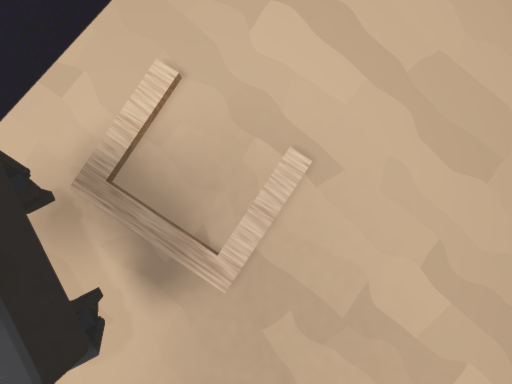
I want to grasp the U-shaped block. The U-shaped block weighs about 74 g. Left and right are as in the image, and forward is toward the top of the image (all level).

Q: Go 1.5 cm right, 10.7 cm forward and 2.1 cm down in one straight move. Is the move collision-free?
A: Yes.
